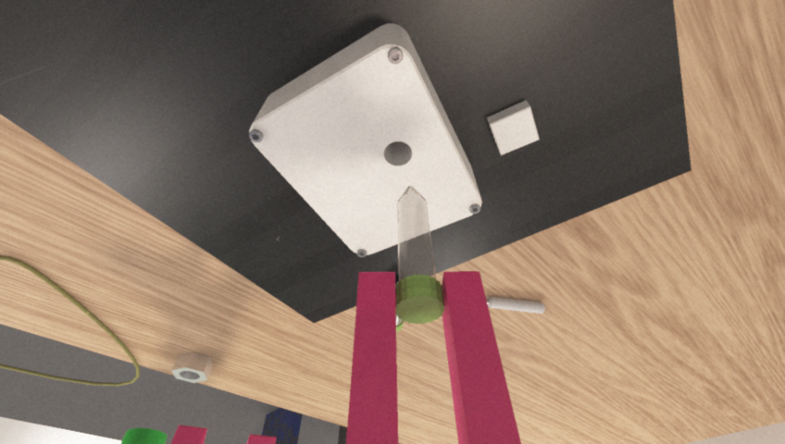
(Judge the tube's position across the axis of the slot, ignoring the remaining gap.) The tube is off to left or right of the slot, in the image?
Right
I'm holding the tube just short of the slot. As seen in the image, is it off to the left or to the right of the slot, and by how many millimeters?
To the right, 4.9 mm
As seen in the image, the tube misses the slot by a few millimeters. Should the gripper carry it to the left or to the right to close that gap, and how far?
To the left, 4.9 mm
